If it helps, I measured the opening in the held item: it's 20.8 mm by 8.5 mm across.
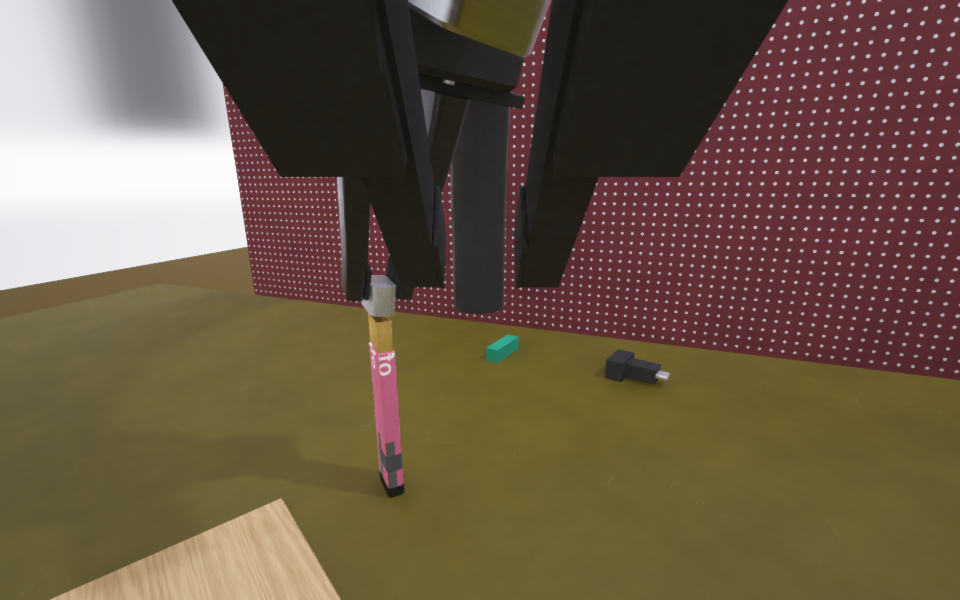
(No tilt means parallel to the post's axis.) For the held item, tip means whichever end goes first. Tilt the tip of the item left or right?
Right
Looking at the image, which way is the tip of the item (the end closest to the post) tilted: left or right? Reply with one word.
left
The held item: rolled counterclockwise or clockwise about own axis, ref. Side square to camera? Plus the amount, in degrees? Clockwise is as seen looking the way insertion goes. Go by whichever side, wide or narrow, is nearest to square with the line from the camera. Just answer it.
16° counterclockwise
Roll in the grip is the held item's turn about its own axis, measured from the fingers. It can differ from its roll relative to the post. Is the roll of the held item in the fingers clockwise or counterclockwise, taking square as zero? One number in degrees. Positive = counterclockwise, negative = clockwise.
0
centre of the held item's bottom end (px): [377, 309]
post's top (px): [379, 317]
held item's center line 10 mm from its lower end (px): [378, 291]
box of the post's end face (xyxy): [367, 311, 391, 323]
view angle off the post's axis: 73°
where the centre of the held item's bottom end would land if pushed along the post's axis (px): [378, 316]
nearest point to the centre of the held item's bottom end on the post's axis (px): [378, 310]
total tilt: 7°
